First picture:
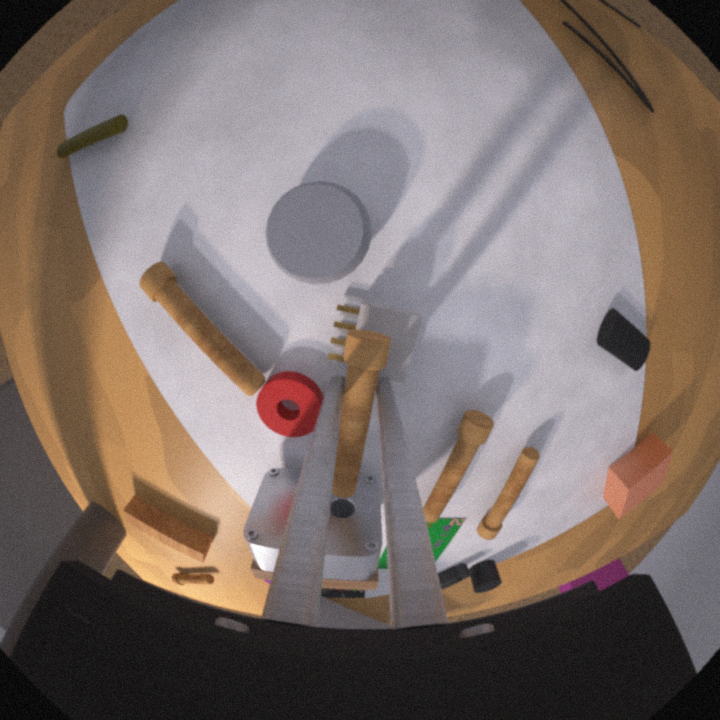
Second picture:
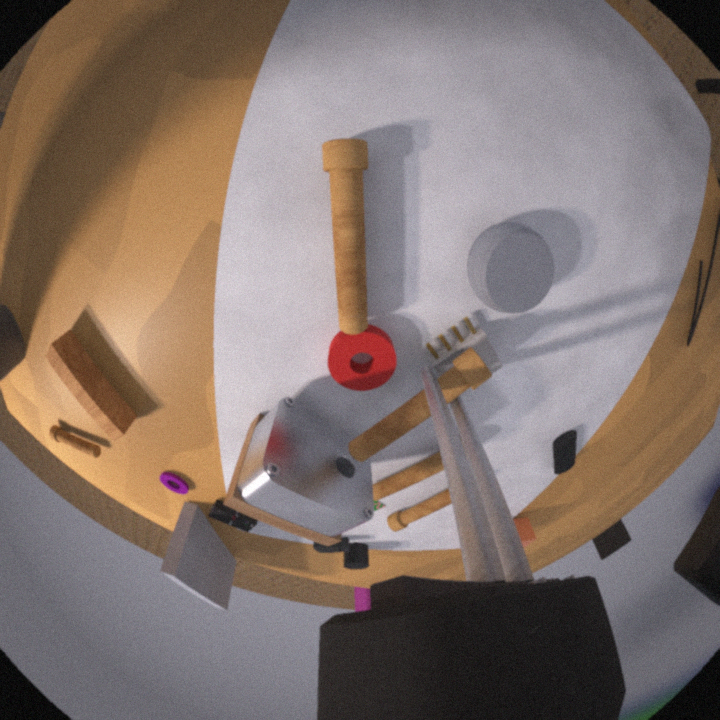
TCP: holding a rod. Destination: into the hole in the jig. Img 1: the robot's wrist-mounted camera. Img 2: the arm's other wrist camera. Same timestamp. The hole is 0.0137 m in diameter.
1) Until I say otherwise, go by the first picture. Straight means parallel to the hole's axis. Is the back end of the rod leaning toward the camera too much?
No
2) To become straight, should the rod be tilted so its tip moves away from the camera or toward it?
It should be tilted so its tip moves away from the camera.
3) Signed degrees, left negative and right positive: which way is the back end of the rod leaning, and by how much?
+6.2°
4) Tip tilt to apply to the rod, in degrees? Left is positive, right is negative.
-6.2°
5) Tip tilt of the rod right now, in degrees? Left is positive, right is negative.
+6.2°
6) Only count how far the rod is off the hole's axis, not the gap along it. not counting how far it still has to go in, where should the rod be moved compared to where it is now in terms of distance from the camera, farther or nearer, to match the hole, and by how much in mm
nearer, 5.4 mm
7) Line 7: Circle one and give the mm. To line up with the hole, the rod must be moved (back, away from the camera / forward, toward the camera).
Forward, toward the camera, 5.4 mm
